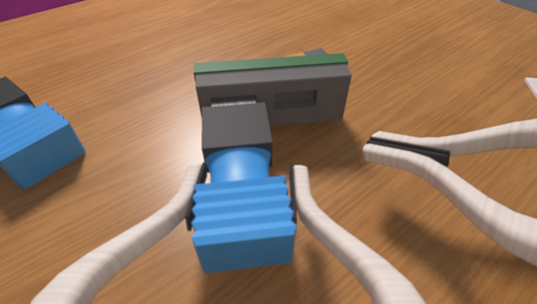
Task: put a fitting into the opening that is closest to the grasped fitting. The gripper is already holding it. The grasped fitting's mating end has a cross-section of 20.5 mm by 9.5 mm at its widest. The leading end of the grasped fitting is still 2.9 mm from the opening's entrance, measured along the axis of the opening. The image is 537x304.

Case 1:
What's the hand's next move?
It's lined up and straight, so guide it straight in.
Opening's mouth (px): [234, 104]
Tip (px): [234, 108]
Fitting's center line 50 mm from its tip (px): [241, 192]
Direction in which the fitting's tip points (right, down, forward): [-0.12, -0.72, 0.68]
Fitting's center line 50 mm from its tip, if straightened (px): [241, 191]
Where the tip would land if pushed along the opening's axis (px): [233, 104]
